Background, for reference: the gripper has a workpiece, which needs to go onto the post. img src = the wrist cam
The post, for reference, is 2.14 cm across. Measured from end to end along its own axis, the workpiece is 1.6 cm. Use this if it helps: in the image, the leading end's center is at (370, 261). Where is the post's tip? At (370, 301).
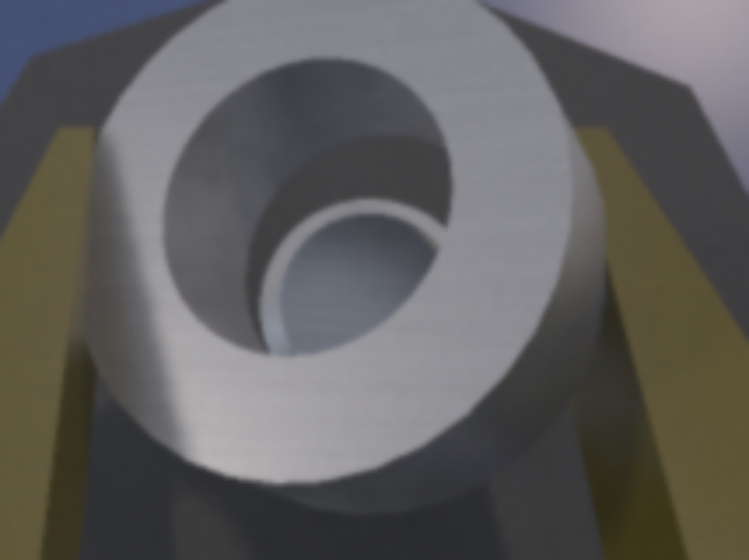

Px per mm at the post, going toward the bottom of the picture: 10.5
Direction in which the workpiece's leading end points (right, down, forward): [0.42, 0.46, 0.78]
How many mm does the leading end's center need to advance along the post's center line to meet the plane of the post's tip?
Hard to tell from nearly end-on: roughly 8 to 20 mm. A look from the side would settle it.
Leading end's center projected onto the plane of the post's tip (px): (371, 301)
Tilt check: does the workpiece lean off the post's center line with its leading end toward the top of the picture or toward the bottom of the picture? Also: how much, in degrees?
Down, 3°
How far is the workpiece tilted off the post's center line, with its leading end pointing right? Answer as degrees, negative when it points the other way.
19
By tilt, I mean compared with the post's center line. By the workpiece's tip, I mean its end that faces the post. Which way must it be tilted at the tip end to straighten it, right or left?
left
